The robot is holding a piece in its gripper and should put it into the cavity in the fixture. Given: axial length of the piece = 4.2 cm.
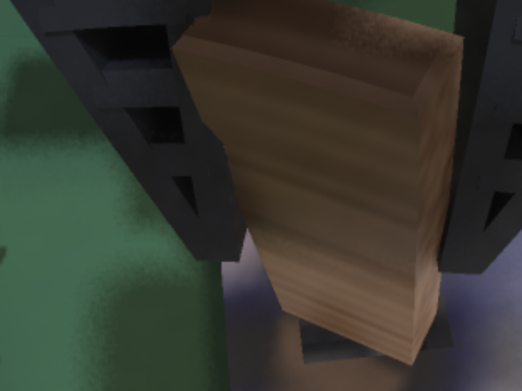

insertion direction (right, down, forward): [-0.01, 0.35, 0.94]
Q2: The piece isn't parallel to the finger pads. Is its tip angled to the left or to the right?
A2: right
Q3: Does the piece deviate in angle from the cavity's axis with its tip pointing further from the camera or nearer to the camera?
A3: further
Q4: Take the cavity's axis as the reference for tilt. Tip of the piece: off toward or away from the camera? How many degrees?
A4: Away, 2°
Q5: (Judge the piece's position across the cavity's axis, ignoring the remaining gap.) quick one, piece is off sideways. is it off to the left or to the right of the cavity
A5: to the left
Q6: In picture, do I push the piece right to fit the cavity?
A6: Yes
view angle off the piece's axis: 23°
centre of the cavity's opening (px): (374, 322)
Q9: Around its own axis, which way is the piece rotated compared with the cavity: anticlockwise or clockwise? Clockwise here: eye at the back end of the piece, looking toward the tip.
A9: clockwise
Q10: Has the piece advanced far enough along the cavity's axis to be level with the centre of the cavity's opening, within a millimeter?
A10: yes
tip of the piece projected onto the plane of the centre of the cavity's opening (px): (358, 317)
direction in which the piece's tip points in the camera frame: [0.11, 0.33, 0.94]
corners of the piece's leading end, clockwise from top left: (312, 270), (428, 317), (408, 359), (291, 309)
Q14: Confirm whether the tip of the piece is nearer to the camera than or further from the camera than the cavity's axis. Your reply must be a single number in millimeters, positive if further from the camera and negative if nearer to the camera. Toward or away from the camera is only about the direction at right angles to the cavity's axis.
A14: 0.4
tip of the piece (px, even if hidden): (359, 313)
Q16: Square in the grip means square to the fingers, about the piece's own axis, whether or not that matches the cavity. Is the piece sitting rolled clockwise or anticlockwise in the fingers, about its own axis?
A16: clockwise
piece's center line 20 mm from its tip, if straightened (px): (371, 219)
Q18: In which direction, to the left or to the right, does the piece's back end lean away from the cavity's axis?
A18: left
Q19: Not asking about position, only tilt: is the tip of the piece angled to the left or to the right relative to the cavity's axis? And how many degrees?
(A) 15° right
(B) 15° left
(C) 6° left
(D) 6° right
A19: D
